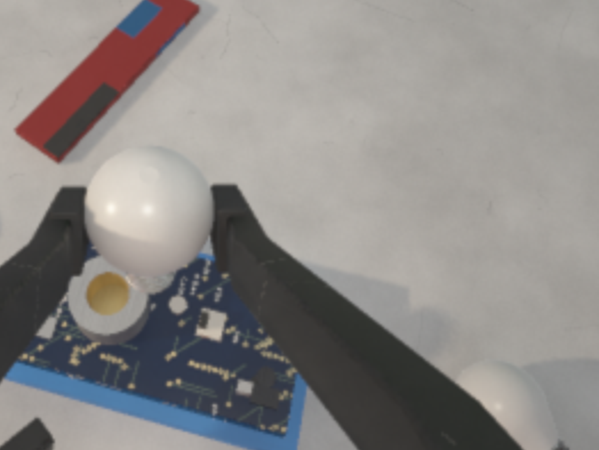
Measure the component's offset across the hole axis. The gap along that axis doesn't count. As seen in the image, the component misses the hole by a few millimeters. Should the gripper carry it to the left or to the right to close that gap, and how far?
To the left, 14.0 mm
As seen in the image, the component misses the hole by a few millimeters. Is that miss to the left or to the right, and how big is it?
To the right, 14.0 mm
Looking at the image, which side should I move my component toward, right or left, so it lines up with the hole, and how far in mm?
Left, 14.0 mm
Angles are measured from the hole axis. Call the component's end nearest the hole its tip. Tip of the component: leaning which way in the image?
Left
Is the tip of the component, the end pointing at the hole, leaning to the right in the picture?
No
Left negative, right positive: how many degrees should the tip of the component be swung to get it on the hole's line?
4°
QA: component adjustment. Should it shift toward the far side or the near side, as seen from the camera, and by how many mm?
Far side, 15.6 mm
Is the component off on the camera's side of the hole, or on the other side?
the camera's side
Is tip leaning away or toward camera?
toward
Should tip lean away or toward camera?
away
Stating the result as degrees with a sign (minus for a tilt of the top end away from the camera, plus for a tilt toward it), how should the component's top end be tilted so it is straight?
+6°
